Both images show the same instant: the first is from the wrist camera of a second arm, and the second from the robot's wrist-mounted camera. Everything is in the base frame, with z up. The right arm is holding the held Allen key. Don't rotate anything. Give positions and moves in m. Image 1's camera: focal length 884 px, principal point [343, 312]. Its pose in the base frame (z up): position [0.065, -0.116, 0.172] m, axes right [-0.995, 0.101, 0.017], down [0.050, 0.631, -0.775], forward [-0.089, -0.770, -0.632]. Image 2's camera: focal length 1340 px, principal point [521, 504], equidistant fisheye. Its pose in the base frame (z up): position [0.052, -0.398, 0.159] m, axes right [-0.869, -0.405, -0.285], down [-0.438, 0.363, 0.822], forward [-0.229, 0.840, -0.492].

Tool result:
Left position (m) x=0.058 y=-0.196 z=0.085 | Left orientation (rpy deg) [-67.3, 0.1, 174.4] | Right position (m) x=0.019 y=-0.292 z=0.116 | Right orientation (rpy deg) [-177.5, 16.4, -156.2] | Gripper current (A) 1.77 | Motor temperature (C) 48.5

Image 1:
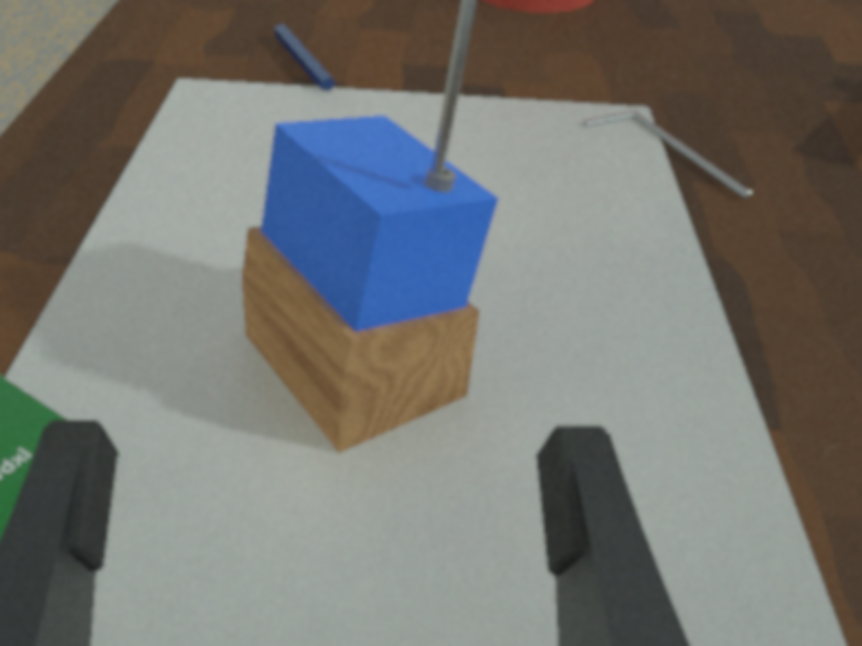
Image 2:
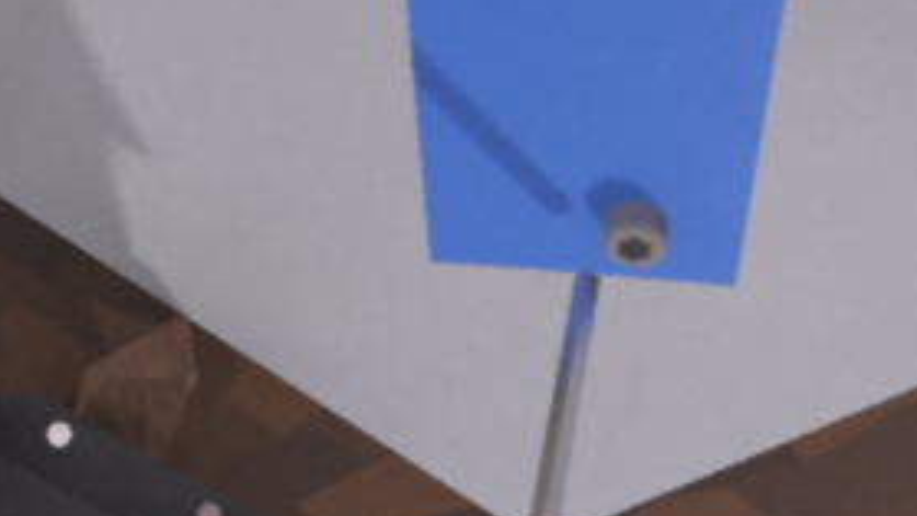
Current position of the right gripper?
x=0.019 y=-0.292 z=0.116
